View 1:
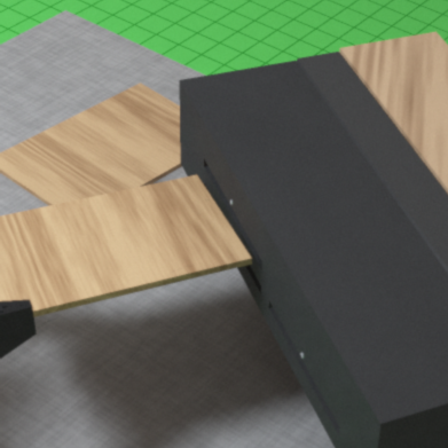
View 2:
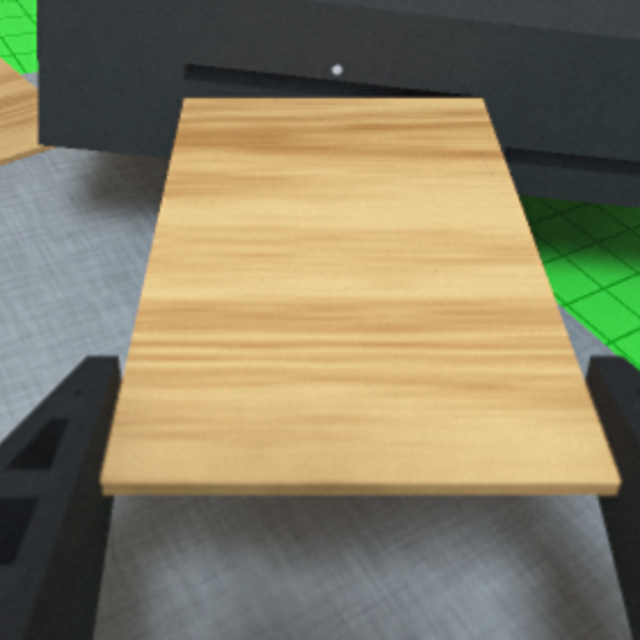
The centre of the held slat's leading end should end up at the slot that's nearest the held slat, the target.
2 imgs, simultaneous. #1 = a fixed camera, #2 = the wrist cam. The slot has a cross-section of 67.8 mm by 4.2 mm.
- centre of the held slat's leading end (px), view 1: [223, 217]
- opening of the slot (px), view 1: [231, 211]
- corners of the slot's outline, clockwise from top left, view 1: [204, 158], [262, 261], [261, 269], [204, 166]
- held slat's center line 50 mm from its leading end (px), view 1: [97, 245]
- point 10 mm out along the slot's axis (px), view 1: [207, 217]
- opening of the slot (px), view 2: [333, 88]
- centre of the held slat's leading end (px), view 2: [333, 102]
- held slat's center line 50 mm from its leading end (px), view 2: [343, 247]
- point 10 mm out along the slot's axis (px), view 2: [335, 110]
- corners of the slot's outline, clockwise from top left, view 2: [184, 63], [482, 96], [478, 112], [183, 80]
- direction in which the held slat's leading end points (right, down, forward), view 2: [0.00, -0.49, 0.87]
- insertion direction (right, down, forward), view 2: [-0.01, -0.48, 0.87]
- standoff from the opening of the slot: 3.3 mm
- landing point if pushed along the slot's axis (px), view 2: [332, 95]
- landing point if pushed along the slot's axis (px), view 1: [231, 215]
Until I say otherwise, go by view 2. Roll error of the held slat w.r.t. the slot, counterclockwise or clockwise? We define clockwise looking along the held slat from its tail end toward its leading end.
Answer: counterclockwise
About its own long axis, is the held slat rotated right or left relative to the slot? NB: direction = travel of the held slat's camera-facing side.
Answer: left
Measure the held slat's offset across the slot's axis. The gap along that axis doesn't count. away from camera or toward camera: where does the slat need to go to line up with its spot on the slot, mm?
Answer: toward camera, 1.8 mm
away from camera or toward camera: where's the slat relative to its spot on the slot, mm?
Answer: away from camera, 1.8 mm
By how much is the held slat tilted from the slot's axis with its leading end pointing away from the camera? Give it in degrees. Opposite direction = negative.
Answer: -1
